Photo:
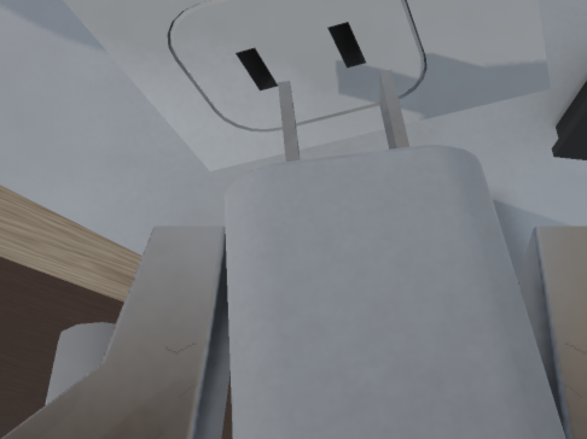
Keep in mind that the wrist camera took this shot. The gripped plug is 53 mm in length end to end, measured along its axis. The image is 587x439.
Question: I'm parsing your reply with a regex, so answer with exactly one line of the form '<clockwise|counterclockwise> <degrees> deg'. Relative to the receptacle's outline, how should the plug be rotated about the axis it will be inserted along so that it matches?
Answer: counterclockwise 17 deg

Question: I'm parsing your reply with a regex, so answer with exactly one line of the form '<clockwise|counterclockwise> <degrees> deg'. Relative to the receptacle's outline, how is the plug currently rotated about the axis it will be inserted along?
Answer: clockwise 17 deg

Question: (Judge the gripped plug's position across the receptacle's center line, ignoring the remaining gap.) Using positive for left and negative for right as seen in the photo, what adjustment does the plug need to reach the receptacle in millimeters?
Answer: +4.3 mm

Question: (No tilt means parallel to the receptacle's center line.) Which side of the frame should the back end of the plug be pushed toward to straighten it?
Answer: Left

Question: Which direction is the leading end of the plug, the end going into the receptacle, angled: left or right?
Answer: left

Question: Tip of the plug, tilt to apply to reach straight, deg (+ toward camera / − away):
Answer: 2°

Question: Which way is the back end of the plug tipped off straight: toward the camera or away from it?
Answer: The back end is tipped toward the camera.

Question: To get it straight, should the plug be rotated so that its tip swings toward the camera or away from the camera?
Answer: Toward the camera
